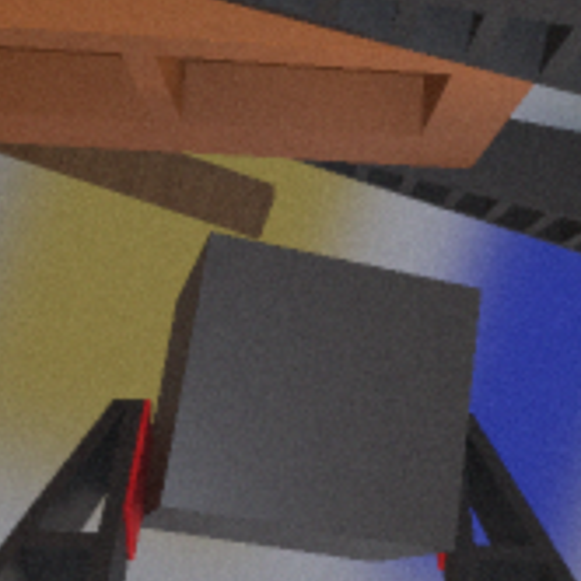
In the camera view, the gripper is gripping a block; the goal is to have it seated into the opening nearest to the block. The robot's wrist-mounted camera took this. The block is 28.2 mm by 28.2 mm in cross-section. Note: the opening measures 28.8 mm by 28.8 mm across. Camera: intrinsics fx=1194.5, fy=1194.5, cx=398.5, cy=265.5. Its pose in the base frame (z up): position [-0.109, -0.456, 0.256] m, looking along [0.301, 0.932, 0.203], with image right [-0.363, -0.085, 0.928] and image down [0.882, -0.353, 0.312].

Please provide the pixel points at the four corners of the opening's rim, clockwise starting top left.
x=153, y=55, x=451, y=74, x=420, y=137, x=182, y=123
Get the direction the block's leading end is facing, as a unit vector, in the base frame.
[-0.78, 0.61, -0.12]
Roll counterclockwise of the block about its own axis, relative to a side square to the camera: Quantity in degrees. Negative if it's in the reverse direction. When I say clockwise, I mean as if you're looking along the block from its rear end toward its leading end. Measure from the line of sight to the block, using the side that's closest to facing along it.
-11
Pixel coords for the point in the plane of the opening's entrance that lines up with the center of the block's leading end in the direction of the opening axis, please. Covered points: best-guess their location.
x=326, y=111
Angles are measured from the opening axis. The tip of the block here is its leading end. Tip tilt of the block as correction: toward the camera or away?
As correction, the tip should be tilted 11° toward the camera.
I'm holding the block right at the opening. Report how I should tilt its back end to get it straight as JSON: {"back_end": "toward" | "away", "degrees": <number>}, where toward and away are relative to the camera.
{"back_end": "away", "degrees": 11}
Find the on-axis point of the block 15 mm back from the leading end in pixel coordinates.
x=297, y=428
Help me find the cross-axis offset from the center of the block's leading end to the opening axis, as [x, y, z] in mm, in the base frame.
[-1.0, -3.7, -3.2]
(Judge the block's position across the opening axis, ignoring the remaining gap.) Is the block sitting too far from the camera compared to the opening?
Yes
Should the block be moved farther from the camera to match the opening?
No
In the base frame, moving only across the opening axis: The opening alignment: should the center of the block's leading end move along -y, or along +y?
-y
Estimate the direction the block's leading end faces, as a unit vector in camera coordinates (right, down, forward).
[0.12, -0.94, 0.31]
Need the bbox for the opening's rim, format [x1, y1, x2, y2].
[153, 55, 451, 137]
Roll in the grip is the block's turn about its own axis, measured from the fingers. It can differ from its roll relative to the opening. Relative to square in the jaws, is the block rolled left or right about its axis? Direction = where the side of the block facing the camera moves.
Right
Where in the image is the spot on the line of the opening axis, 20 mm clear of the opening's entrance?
x=294, y=284
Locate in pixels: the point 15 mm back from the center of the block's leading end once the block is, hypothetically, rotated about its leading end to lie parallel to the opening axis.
x=311, y=431
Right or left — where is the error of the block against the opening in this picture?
Right
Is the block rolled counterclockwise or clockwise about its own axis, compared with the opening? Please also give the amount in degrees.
11° clockwise
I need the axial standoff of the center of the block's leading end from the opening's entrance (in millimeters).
20.7
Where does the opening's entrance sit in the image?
x=303, y=101
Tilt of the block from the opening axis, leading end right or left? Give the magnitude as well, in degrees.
6° right
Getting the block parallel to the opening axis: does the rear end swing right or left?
Right
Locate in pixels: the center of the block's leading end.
x=318, y=295
